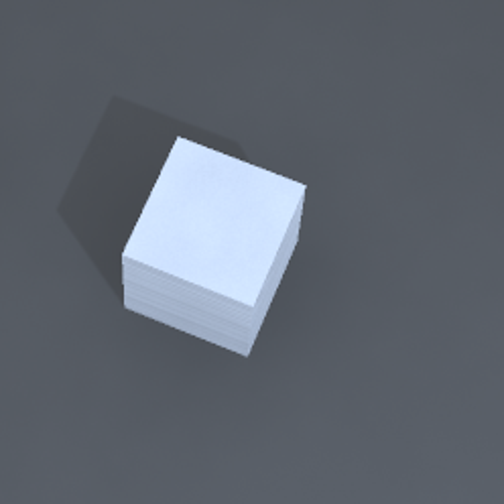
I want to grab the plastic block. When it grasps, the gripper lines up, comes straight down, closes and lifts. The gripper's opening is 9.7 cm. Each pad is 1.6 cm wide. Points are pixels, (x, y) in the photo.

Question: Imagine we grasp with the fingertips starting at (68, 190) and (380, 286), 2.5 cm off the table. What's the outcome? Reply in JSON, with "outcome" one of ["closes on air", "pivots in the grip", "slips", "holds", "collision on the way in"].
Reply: {"outcome": "holds"}
